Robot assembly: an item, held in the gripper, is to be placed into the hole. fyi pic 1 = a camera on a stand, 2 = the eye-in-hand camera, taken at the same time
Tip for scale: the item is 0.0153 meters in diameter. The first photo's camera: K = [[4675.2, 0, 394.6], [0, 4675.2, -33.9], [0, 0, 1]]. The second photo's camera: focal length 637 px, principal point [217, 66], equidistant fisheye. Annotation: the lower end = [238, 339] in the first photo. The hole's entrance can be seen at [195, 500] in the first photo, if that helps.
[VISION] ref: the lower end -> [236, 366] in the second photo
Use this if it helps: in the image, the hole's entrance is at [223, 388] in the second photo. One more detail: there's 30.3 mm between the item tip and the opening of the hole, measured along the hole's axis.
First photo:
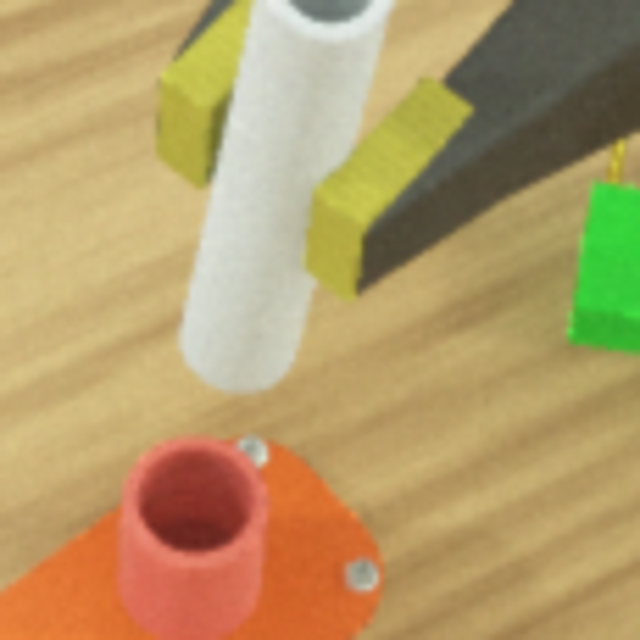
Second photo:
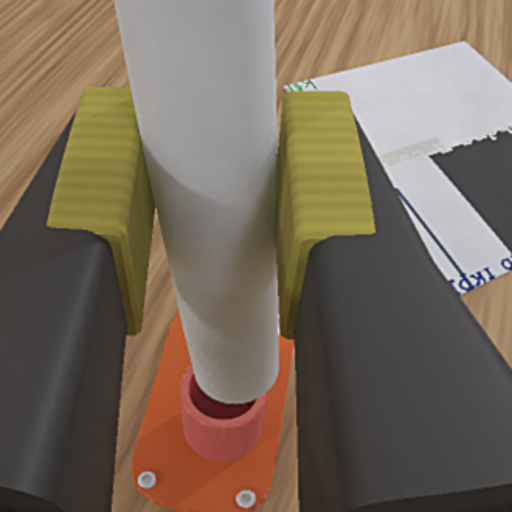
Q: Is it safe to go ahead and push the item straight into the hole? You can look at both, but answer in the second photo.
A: No. Swing the item's top 4.6° right, pivoting on its lower end. Move the item 2.3 mm left and 9.2 mm to the far side. Then push it straight in.
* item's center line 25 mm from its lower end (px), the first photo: [260, 255]
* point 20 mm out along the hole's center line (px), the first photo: [201, 432]
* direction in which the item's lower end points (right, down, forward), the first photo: [-0.14, 0.49, 0.86]
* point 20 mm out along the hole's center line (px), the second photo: [224, 348]
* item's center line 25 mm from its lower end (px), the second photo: [227, 292]
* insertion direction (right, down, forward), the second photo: [-0.01, 0.81, 0.59]
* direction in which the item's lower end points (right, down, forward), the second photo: [0.07, 0.80, 0.59]
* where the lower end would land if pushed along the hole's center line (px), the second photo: [232, 425]
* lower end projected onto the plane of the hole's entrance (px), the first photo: [229, 445]
